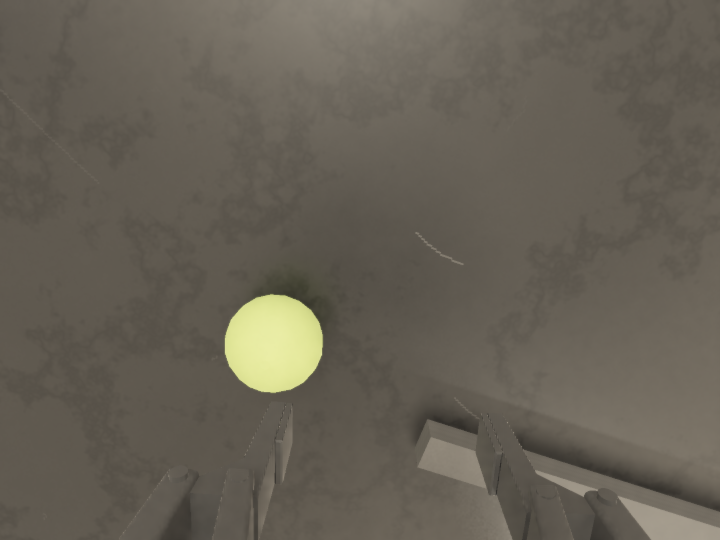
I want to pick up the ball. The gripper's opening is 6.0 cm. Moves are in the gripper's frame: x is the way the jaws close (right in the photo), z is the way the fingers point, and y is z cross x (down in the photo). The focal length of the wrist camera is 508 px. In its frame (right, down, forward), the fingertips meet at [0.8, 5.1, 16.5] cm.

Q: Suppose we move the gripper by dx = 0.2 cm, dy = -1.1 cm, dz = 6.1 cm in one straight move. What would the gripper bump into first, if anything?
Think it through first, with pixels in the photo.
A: Path of the gripper's tip: [385, 427] to [386, 324]
Height above the table: 6.5 cm to 0.4 cm
After 2.8 cm, a finger hits the ball at [286, 361].
Answer: The ball

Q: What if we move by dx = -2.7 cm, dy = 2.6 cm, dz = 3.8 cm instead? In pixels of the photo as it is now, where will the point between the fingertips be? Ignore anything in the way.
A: [312, 427]

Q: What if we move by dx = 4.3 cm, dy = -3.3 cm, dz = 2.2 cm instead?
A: [513, 316]

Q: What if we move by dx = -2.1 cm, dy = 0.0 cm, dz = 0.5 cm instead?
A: [320, 416]
